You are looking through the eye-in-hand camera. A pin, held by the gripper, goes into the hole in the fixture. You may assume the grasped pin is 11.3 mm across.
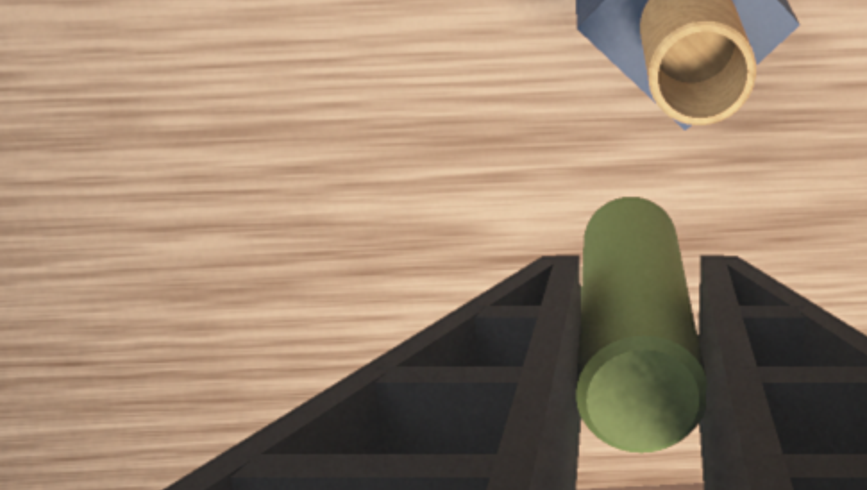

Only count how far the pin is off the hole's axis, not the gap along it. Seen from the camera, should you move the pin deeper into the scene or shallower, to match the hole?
Shallower
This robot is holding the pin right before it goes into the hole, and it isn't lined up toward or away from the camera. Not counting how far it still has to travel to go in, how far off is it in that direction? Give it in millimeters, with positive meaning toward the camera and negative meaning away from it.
-7.3 mm
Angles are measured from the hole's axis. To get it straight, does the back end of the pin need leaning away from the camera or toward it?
Away from the camera
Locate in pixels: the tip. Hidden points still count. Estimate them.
x=630, y=239
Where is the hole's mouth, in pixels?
x=702, y=76
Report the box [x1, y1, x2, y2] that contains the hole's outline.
[658, 31, 747, 118]
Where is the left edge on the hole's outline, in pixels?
x=658, y=85
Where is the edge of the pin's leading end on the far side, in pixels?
x=638, y=275
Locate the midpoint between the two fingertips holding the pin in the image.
x=639, y=324
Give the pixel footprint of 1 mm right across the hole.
7.4
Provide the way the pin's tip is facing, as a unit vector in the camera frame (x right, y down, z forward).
[-0.03, -0.45, 0.89]
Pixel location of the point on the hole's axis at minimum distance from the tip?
x=727, y=165
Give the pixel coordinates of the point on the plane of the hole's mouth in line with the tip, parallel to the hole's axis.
x=619, y=143
